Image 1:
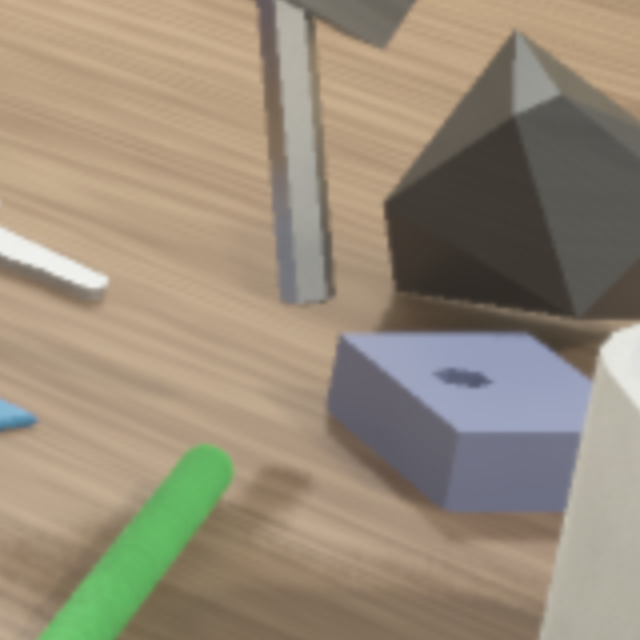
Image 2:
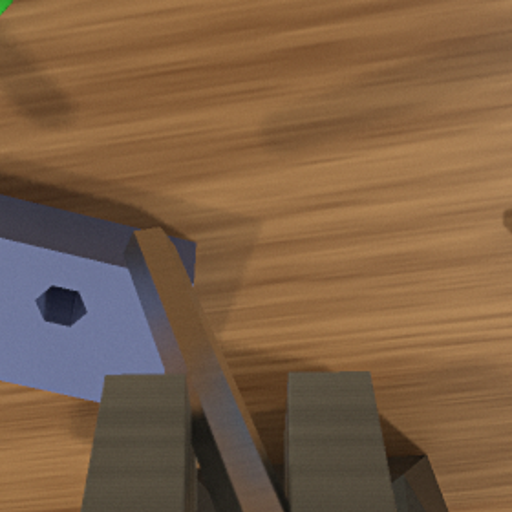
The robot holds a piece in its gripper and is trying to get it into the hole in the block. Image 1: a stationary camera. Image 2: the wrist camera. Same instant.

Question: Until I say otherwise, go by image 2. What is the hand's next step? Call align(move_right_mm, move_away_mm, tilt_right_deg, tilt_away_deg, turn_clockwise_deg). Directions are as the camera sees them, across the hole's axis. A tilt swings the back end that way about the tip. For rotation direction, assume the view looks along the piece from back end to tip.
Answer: align(-10.7, 17.7, -13, 9, 18)

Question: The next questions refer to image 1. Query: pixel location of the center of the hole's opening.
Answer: (462, 378)

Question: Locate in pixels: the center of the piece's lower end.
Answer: (308, 302)

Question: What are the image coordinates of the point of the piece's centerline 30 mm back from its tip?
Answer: (290, 70)

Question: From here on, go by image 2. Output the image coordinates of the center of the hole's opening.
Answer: (61, 306)

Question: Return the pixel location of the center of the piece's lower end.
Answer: (148, 248)

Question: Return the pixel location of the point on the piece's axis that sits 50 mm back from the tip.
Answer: (243, 485)

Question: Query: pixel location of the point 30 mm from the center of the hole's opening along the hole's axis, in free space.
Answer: (33, 449)

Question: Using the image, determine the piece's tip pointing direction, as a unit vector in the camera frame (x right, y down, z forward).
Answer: [-0.22, -0.60, 0.77]

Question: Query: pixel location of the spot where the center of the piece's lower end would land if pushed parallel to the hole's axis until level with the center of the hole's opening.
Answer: (151, 218)

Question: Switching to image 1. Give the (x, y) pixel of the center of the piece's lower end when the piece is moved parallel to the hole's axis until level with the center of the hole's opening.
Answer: (298, 353)
